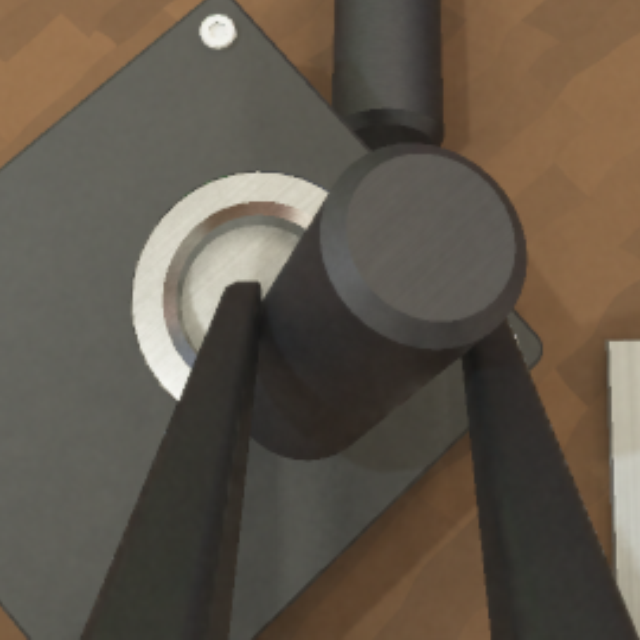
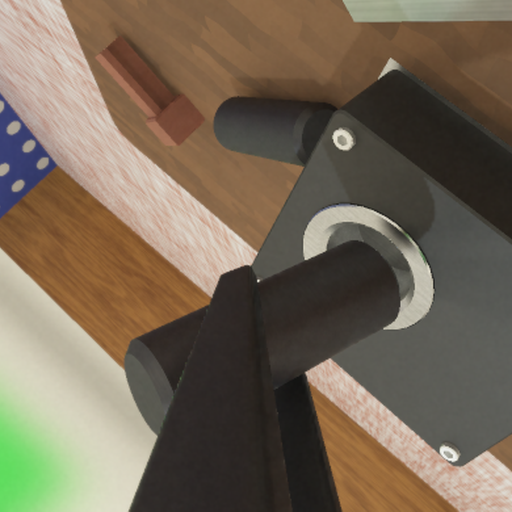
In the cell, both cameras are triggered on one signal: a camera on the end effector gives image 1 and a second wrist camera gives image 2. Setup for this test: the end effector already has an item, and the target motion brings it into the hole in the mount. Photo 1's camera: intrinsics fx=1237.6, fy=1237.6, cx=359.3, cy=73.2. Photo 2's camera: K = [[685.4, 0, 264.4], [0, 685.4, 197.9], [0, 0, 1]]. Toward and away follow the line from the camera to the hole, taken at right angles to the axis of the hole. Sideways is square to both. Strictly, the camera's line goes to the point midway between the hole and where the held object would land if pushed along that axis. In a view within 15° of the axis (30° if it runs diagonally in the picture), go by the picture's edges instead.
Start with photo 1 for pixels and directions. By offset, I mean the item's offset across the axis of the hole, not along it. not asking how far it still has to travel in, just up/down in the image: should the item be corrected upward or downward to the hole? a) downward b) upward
b

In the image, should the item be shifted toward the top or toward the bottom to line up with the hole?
Toward the top

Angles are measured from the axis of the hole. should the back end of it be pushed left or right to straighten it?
left

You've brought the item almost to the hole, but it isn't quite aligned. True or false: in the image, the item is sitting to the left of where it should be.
False

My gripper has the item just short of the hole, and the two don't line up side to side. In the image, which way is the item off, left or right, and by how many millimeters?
Right, 5.5 mm

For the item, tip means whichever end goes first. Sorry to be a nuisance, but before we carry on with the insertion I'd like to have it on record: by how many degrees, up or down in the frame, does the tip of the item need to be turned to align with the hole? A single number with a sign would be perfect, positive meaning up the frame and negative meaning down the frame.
+15°

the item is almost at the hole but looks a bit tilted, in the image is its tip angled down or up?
its tip is angled down.
